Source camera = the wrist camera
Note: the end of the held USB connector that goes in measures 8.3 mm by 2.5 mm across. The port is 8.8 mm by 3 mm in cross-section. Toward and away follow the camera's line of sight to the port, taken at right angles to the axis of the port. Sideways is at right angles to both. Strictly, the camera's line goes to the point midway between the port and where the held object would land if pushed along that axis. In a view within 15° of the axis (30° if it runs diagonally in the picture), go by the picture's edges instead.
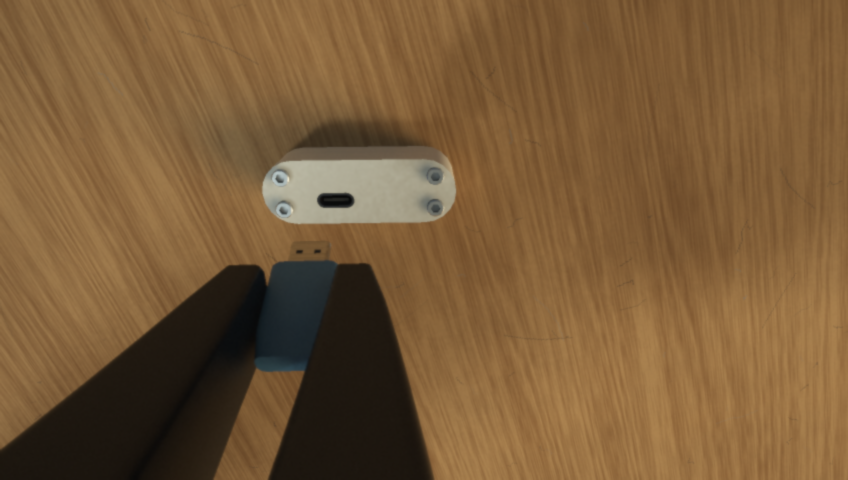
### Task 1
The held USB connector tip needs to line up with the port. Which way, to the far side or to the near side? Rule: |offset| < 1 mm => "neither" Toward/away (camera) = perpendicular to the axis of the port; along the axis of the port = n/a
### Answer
far side
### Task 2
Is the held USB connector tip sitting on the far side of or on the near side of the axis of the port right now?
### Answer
near side
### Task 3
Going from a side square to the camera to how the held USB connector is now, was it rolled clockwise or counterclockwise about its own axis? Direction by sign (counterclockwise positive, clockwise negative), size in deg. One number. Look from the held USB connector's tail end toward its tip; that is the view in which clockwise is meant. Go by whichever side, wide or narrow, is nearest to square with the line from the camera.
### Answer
16
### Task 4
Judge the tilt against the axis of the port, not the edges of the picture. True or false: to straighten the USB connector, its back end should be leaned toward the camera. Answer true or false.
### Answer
true
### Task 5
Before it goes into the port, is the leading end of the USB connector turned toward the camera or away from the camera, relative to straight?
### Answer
toward
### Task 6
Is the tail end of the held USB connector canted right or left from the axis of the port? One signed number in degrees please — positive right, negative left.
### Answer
11
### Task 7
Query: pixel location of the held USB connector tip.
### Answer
(311, 244)
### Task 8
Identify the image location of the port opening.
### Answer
(335, 200)
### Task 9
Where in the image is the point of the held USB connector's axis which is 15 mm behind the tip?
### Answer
(301, 300)
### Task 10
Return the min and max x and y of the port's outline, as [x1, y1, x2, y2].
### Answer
[319, 195, 352, 205]
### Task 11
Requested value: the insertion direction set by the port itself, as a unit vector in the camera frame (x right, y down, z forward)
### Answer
[0.00, -0.38, 0.92]
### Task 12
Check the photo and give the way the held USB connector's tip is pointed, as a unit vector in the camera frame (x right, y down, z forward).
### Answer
[-0.03, -0.70, 0.72]
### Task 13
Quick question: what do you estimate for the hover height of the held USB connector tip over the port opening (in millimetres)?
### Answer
33.5
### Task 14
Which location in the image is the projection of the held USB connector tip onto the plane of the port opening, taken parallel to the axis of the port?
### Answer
(335, 195)
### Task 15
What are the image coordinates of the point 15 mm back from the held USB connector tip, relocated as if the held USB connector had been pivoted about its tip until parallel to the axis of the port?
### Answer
(295, 276)
